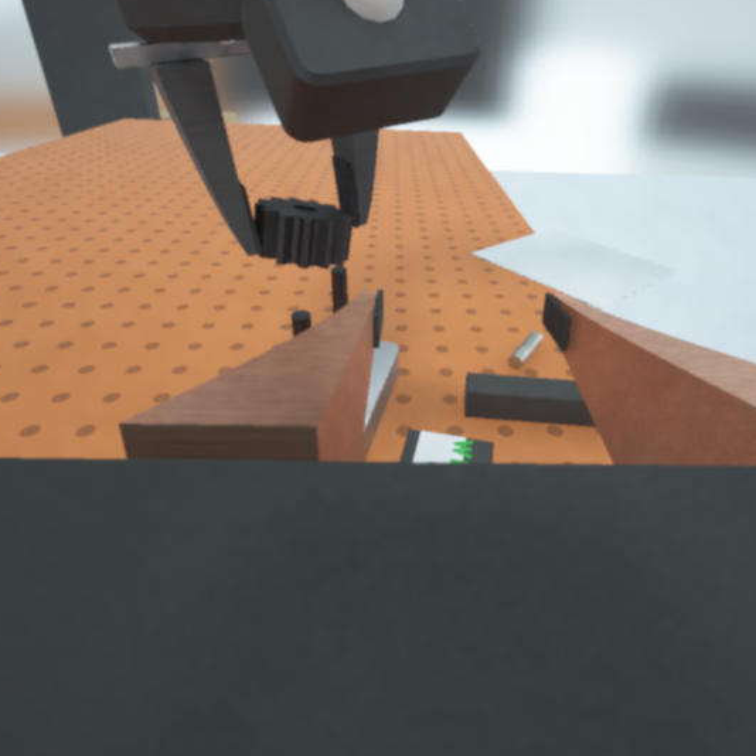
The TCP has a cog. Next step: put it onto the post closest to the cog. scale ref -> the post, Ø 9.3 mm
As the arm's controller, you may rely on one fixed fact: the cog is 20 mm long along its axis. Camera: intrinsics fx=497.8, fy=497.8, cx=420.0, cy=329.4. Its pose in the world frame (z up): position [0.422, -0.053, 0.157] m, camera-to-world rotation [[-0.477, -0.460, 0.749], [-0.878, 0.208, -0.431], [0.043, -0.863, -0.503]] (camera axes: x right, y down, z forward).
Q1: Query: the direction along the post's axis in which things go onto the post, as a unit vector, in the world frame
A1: [0.00, 0.00, -1.00]

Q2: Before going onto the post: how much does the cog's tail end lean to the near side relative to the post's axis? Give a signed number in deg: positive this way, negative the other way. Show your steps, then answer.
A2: Lower end at [301, 253]
10 mm back along its center line: [303, 231]
If it were straight, that would be at [299, 231]
The difference has a component of 0.6 px to the far side
At about 0.79 px/mm, that's 0.6 / 0.79 = 0.8 mm
Its tail end leans asin(0.8 / 10) = 5° that way, so its lower end points to the near side
Answer: -5

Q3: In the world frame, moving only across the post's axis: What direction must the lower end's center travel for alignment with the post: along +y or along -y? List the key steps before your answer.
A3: Move right ≈ -2.7 mm, along [-0.26, -0.97, 0.00]
Move to the far side ≈ 5.0 mm, along [0.97, -0.26, 0.00]
y: -2.7 × -0.97 + 5.0 × -0.26 = 1.3 mm
Answer: +y

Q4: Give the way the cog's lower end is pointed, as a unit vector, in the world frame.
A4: [-0.03, 0.17, -0.98]

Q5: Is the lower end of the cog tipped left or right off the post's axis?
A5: left

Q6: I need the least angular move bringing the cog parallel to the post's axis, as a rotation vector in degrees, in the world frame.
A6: [-10, -2, 0]

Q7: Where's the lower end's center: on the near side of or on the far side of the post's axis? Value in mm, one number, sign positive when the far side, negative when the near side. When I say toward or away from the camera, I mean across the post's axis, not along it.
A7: -5.0

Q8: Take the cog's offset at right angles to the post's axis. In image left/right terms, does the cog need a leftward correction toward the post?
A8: Yes

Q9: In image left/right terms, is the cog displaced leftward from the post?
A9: No

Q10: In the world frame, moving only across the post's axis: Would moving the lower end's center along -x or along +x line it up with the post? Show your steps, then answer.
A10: Move right ≈ -2.7 mm, along [-0.26, -0.97, 0.00]
Move to the far side ≈ 5.0 mm, along [0.97, -0.26, 0.00]
x: -2.7 × -0.26 + 5.0 × 0.97 = 5.6 mm
Answer: +x
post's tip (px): [300, 314]
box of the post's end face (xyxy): [290, 310, 310, 319]
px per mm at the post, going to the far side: 1.0
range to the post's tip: 24.4 cm
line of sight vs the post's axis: 62°
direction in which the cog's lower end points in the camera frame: [-0.18, 0.90, 0.40]
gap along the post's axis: 32.8 mm
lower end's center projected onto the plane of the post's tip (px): [306, 319]
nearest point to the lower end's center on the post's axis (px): [295, 249]
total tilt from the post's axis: 10°
